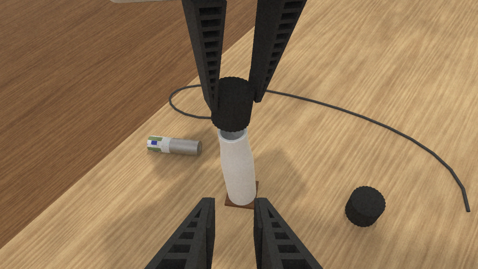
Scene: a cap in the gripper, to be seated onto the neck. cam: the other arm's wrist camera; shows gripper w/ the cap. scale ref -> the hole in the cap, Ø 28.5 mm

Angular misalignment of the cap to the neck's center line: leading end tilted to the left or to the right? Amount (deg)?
Left, 11°
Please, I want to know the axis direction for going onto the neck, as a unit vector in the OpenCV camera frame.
[0.09, 0.64, 0.76]
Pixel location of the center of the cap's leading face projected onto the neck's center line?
[230, 118]
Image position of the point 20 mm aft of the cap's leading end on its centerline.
[232, 100]
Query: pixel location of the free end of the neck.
[232, 130]
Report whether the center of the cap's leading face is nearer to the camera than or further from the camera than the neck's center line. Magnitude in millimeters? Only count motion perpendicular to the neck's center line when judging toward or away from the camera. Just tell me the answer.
Further, 0.3 mm
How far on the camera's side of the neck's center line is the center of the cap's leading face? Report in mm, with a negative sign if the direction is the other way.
-0.3
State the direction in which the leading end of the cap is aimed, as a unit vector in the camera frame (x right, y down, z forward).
[-0.10, 0.71, 0.70]
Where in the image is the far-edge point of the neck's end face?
[230, 120]
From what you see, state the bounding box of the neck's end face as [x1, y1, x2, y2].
[218, 119, 246, 141]
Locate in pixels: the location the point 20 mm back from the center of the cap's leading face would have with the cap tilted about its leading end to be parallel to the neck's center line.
[227, 101]
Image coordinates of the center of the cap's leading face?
[230, 118]
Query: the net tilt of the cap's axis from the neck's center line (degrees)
12°
